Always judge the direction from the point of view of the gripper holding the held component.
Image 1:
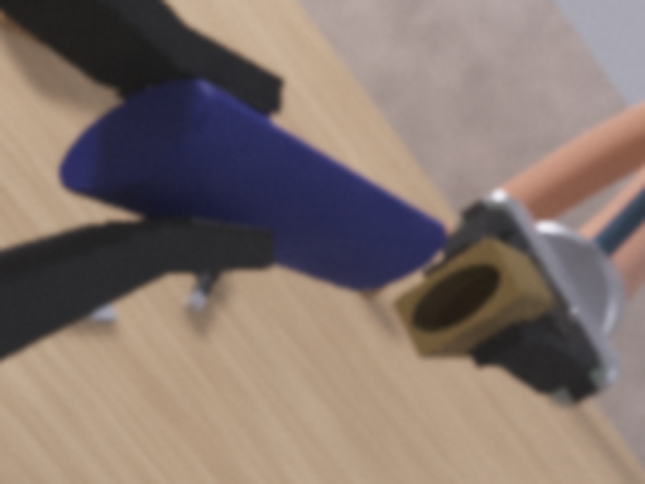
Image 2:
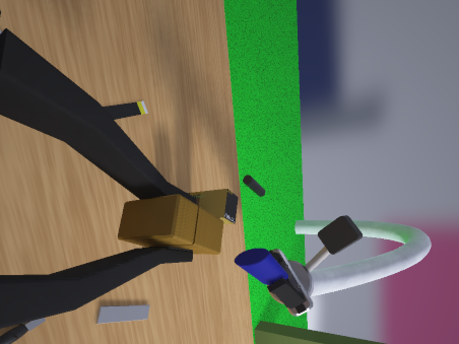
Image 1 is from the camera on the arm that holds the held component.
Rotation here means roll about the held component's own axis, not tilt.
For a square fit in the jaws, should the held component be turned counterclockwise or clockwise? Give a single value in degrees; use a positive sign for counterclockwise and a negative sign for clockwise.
-18
